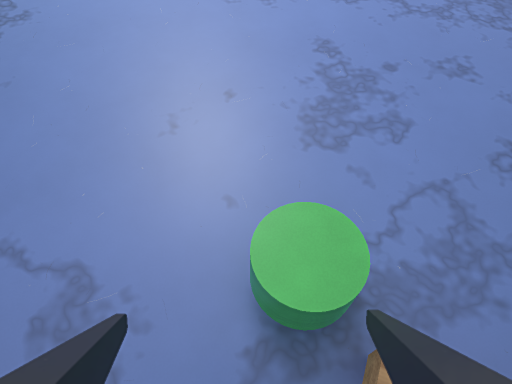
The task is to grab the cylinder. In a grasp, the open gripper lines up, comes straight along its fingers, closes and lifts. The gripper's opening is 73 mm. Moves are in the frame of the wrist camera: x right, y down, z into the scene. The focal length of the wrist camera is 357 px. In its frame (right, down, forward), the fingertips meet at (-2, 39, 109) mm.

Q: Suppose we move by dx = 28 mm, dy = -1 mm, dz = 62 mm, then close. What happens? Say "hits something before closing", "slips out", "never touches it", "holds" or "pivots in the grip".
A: holds
